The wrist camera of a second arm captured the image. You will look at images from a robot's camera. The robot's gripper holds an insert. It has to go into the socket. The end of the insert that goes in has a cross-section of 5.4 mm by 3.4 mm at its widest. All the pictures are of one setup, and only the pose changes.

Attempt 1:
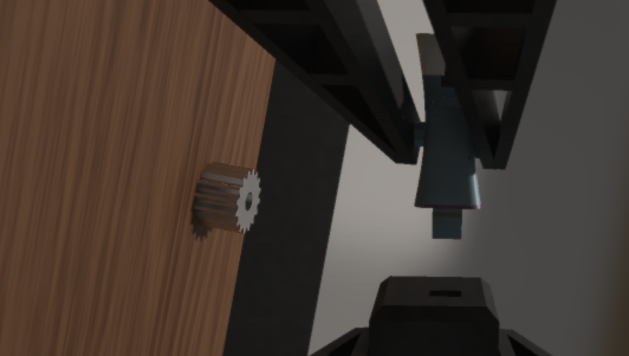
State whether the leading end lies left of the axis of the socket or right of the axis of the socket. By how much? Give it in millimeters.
0.0 mm
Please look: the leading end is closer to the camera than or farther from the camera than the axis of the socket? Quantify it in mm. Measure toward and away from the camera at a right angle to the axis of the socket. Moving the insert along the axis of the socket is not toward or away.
0.2 mm closer
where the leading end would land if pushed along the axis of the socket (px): [445, 293]

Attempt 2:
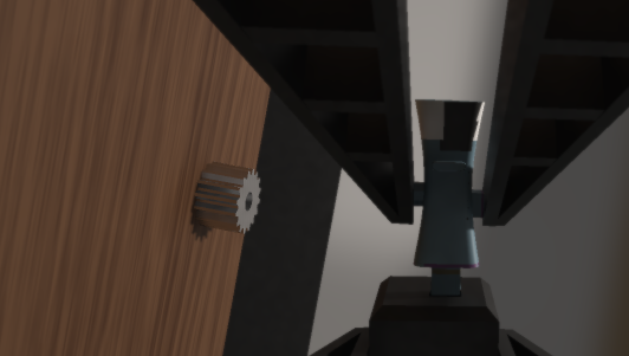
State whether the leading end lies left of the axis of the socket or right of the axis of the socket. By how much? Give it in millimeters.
0.0 mm
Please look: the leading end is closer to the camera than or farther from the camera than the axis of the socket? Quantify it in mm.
0.0 mm
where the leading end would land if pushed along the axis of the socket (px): [445, 293]

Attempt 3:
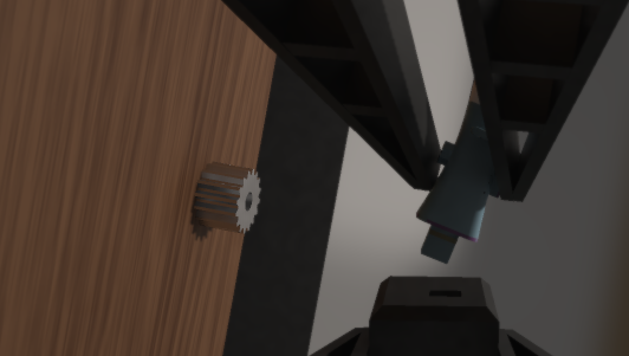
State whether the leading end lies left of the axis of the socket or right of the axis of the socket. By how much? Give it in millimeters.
2.3 mm left
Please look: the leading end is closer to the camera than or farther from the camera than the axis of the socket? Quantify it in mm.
0.2 mm farther
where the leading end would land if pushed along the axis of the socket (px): [433, 292]

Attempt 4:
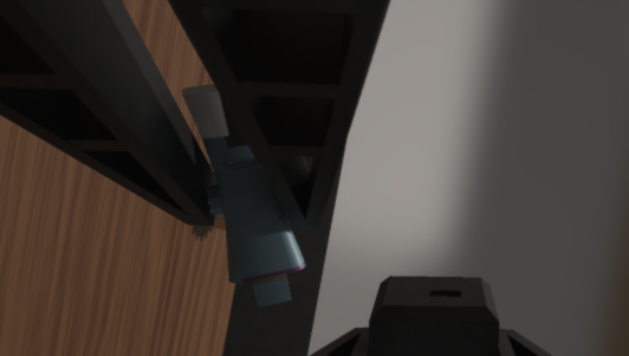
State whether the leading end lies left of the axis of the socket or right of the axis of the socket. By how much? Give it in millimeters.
30.0 mm left
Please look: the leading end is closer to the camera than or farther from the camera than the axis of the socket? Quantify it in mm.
9.6 mm closer
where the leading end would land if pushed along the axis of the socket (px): [274, 312]

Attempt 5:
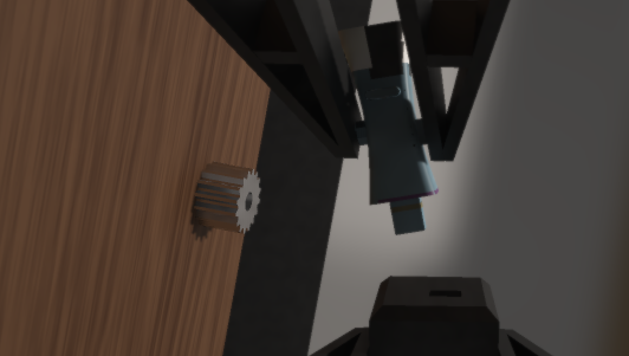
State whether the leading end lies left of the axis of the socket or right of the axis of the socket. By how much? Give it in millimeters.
6.5 mm left
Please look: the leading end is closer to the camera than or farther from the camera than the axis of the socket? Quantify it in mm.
2.3 mm closer
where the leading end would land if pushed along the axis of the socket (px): [410, 296]

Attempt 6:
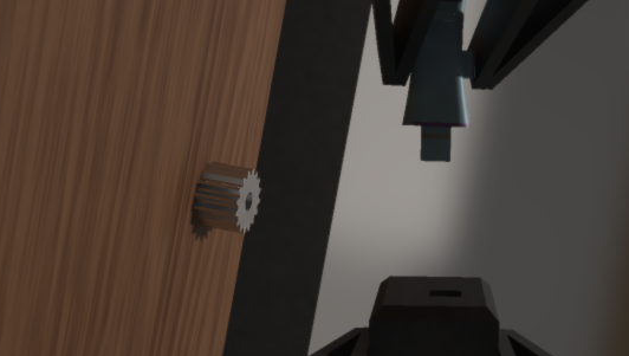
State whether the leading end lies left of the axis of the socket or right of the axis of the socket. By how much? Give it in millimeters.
2.3 mm left
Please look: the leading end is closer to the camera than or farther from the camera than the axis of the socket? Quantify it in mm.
1.5 mm farther
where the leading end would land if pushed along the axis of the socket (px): [433, 290]

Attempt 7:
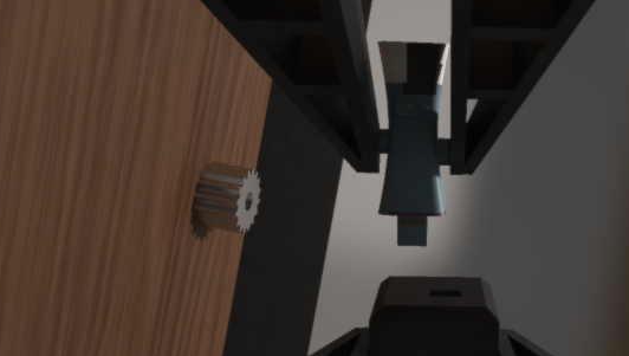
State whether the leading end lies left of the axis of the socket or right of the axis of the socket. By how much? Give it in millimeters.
6.2 mm left
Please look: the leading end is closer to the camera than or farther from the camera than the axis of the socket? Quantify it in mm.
0.1 mm closer
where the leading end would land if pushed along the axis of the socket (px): [412, 293]
